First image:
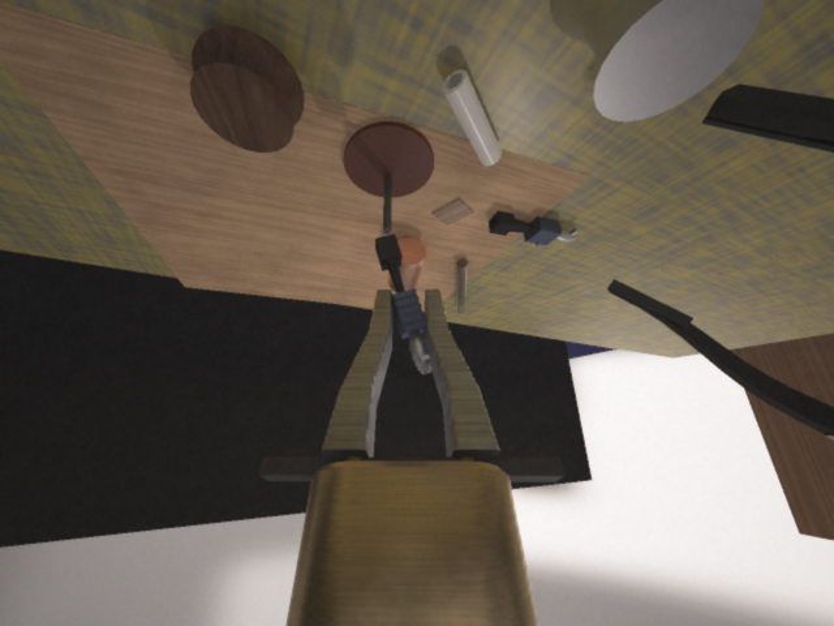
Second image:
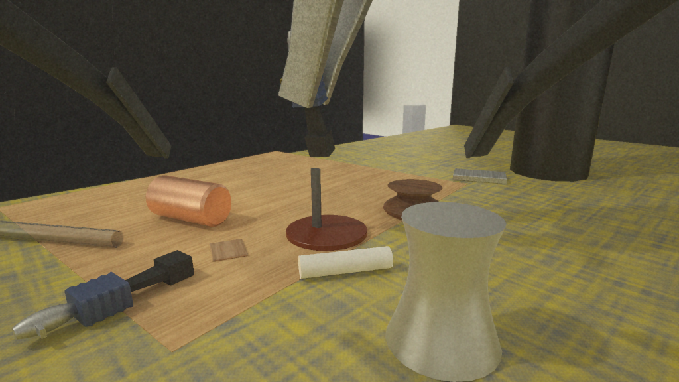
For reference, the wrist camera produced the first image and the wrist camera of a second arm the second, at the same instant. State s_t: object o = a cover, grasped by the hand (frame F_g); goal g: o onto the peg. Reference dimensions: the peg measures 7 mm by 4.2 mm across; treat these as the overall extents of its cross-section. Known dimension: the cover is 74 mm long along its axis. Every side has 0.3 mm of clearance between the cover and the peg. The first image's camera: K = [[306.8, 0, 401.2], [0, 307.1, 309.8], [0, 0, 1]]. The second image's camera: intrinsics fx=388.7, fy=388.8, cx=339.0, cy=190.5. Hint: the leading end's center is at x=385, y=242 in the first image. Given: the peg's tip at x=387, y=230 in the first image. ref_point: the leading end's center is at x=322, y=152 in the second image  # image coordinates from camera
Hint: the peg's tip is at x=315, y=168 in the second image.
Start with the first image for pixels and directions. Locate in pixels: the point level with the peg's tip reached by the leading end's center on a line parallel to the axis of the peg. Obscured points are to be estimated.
x=385, y=225

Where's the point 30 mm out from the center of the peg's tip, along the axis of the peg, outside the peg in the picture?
x=386, y=277

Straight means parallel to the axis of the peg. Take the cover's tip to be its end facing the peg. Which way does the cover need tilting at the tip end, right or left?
Right

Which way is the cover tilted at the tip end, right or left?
Left

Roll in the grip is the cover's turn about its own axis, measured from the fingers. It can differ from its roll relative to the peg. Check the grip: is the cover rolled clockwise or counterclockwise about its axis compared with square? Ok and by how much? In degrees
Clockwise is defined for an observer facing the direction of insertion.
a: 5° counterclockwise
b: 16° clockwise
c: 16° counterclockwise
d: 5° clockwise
d

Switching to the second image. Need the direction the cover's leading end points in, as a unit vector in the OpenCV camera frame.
[0.20, 0.84, 0.50]

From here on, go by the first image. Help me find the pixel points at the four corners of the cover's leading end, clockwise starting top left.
x=375, y=238, x=395, y=233, x=394, y=245, x=375, y=250

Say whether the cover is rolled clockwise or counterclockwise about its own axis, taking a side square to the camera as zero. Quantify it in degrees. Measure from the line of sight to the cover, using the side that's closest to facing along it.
clockwise, 9°

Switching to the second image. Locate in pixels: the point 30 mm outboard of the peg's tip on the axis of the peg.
x=314, y=121

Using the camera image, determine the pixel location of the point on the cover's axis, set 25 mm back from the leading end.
x=313, y=115

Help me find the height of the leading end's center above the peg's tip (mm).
11 mm

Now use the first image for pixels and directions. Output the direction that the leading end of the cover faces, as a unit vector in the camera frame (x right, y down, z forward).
[-0.29, -0.92, 0.25]

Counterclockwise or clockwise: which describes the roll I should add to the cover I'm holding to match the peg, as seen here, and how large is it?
Clockwise, 15°.

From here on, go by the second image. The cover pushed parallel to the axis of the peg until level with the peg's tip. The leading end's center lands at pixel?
x=322, y=169

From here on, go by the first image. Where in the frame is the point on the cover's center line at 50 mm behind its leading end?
x=412, y=327

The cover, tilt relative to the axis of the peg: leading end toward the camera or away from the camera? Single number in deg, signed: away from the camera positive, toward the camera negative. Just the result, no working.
-5

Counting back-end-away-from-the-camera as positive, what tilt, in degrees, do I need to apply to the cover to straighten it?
-5 degrees

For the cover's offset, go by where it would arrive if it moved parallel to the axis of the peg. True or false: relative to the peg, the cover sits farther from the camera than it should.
False

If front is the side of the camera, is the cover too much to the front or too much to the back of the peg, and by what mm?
Too much to the front, 5 mm.
